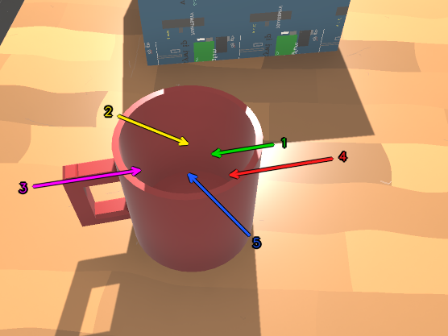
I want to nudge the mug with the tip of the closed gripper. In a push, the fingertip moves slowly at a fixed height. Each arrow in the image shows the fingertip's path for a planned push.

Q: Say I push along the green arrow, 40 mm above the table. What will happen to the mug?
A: It slides, and turns counterclockwise by about 10° (seen from above).
